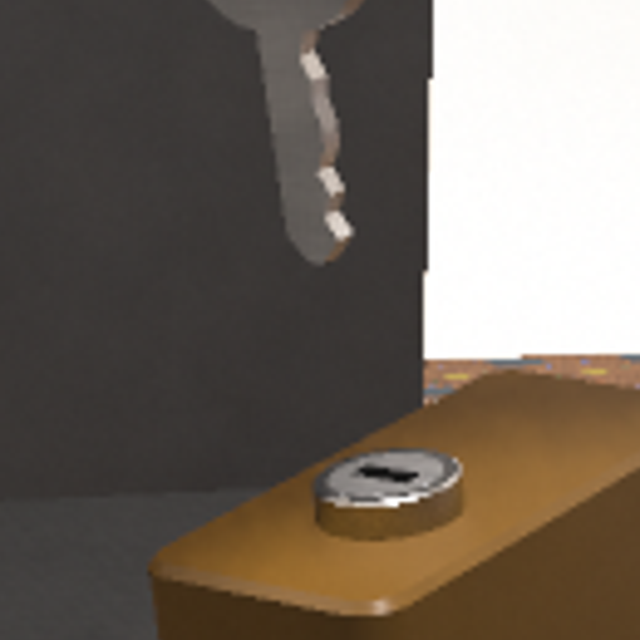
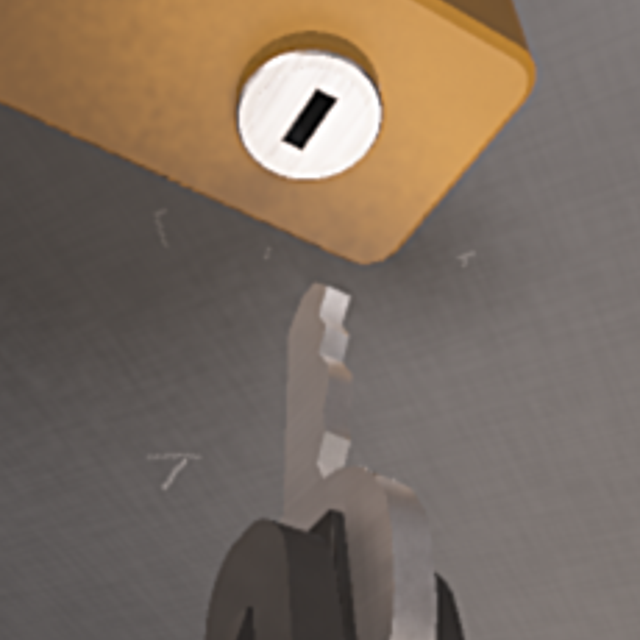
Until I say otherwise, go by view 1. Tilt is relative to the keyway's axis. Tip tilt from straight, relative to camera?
2.7° toward the camera.
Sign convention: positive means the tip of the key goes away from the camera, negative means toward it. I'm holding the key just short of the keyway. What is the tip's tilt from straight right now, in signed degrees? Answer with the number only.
-2.7
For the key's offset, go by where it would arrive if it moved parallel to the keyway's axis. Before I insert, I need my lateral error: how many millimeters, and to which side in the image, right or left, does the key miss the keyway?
4.0 mm, left
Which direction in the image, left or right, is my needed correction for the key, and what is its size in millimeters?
Right, 4.0 mm
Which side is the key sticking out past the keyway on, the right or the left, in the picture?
left
